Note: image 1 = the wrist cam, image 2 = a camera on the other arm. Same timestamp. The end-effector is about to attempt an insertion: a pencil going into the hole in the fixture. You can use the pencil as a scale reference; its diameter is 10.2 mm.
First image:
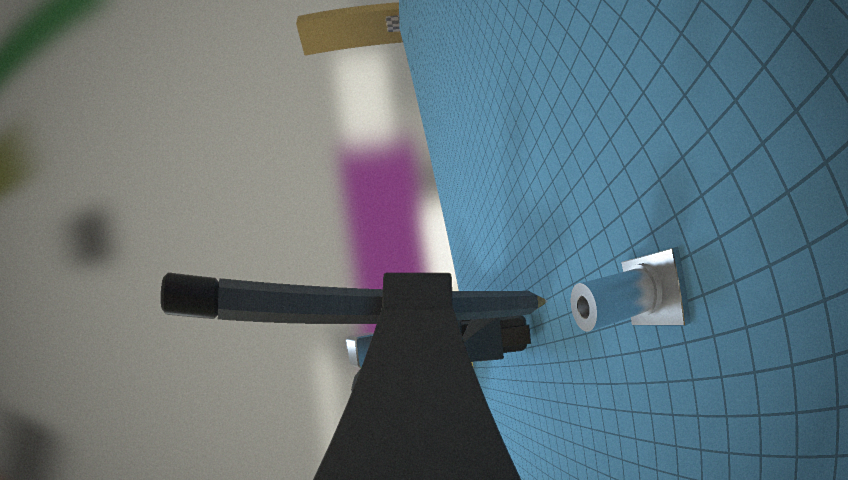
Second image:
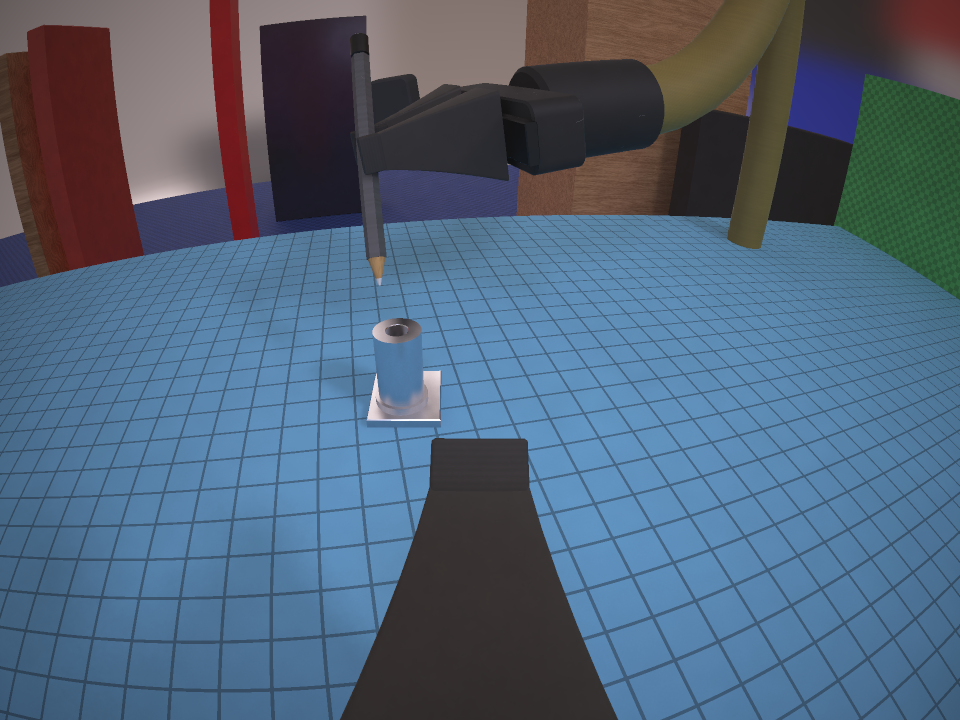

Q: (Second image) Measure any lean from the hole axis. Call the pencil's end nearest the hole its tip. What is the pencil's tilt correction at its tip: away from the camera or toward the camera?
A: The tip needs 31.9° away from the camera.

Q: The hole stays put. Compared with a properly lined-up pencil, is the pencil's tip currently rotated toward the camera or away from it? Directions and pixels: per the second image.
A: The tip is rotated 31.9° toward the camera.

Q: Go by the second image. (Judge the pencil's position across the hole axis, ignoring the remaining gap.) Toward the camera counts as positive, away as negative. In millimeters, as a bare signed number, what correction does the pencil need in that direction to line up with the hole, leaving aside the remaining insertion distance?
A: 6.7

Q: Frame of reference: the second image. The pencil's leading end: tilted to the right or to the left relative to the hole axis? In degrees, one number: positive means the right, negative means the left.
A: 2.7

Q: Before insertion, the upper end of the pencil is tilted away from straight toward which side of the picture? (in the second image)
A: Left

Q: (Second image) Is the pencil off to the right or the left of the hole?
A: It's off to the left.

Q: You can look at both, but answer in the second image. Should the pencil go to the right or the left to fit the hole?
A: It should go to the right.
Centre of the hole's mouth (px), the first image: (583, 307)
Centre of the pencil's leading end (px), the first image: (546, 301)
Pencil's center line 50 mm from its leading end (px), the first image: (467, 305)
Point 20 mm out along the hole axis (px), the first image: (548, 316)
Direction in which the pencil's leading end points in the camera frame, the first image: [0.83, 0.12, 0.55]
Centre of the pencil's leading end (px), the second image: (379, 285)
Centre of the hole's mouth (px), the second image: (396, 330)
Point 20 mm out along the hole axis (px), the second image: (394, 294)
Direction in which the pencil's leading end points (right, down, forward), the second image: [0.13, 0.99, 0.05]
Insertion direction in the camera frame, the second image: [-0.03, 0.83, 0.56]
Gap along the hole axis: 22.1 mm
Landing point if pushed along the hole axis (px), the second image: (382, 324)
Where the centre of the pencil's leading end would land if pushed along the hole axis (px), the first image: (586, 291)

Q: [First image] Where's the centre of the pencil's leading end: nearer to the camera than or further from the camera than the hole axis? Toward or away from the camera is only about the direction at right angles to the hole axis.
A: Nearer

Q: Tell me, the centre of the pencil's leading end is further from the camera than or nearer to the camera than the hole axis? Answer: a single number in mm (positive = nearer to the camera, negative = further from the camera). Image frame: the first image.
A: 6.3

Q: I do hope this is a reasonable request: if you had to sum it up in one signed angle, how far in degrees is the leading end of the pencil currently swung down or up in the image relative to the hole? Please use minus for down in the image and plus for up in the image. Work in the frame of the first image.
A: -4.2°

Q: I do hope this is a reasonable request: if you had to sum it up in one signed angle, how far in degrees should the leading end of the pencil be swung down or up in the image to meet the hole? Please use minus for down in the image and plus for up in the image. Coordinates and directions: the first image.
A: +4.2°
